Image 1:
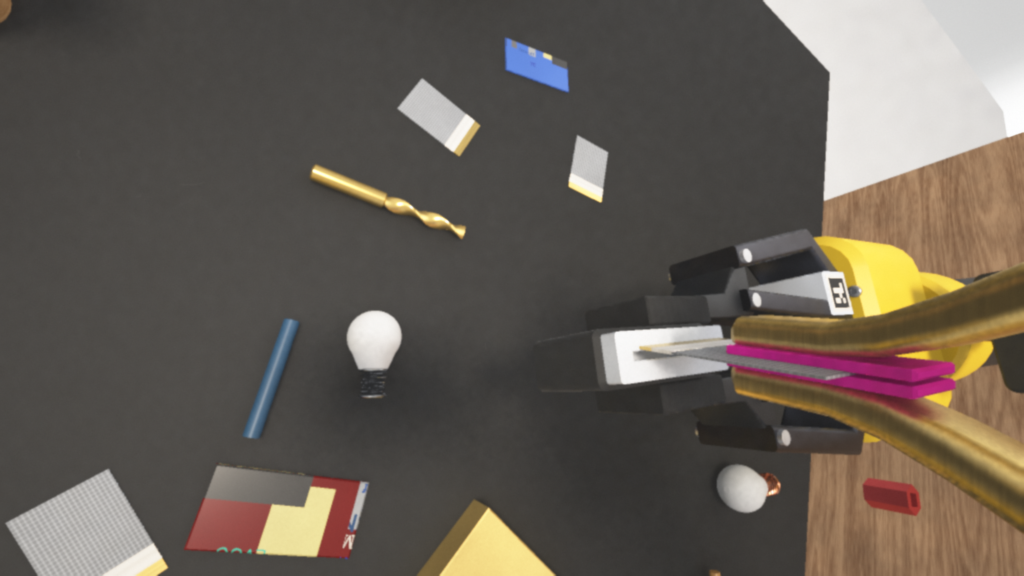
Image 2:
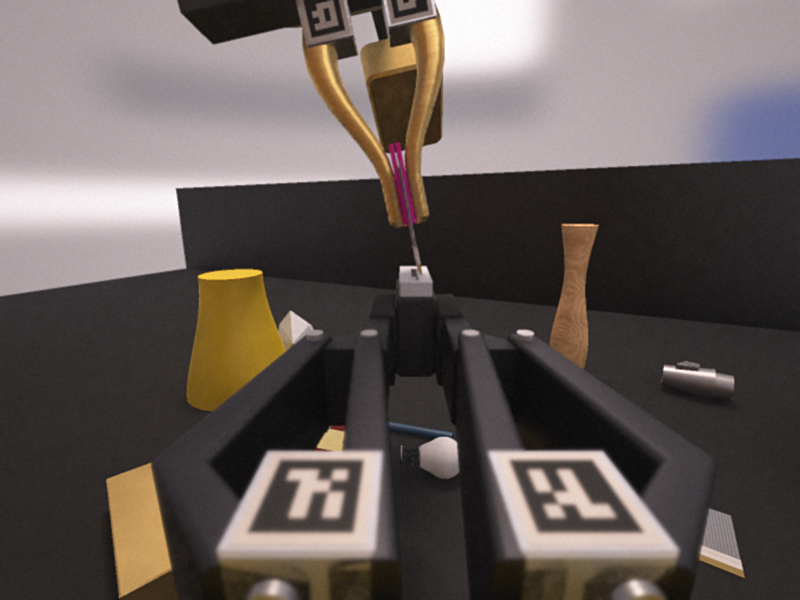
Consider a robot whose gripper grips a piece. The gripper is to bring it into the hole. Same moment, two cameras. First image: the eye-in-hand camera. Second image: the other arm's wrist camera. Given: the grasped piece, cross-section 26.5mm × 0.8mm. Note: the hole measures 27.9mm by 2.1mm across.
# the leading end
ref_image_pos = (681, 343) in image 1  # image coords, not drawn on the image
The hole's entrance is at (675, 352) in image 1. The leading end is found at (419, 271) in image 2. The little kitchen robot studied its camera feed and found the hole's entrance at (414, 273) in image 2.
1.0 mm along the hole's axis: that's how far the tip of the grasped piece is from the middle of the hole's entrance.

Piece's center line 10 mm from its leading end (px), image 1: (715, 347)
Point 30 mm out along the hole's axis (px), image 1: (802, 338)
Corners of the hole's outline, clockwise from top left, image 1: (633, 351), (712, 344), (713, 352), (634, 360)
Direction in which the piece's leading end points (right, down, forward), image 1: [-0.42, 0.01, 0.91]
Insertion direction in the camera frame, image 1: [-0.46, 0.21, 0.86]
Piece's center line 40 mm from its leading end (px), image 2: (399, 168)
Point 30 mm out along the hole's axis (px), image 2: (414, 196)
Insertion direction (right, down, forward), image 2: [0.00, 0.98, 0.22]
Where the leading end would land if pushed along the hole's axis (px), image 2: (419, 274)
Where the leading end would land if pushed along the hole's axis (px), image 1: (677, 343)
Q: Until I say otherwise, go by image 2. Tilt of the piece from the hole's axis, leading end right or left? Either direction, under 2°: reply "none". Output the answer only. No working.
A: Right
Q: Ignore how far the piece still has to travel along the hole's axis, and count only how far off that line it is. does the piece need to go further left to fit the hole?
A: yes
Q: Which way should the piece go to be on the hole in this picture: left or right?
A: left
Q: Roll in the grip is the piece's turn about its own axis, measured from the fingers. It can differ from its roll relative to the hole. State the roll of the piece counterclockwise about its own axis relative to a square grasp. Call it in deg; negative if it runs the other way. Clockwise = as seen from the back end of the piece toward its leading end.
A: +1
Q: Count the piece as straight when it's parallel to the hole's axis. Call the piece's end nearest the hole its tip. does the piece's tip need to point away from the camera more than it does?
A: yes
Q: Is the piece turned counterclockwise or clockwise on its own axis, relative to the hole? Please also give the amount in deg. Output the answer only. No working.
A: Counterclockwise, 1°
